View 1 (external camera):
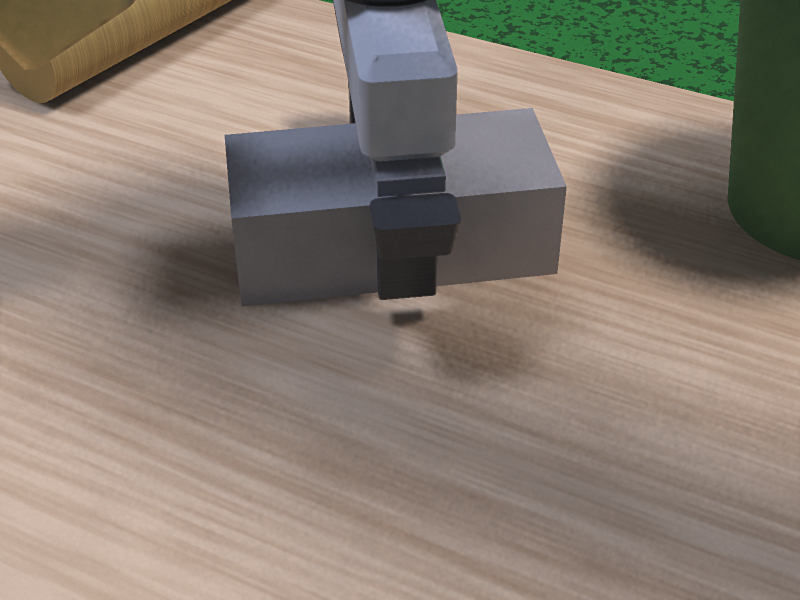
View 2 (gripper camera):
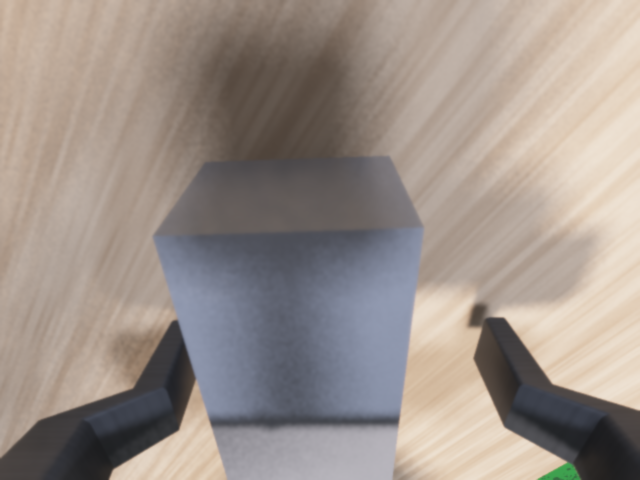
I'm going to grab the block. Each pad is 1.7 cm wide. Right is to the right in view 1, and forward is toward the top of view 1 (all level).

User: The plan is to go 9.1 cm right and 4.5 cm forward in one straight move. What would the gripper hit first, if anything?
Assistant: The block
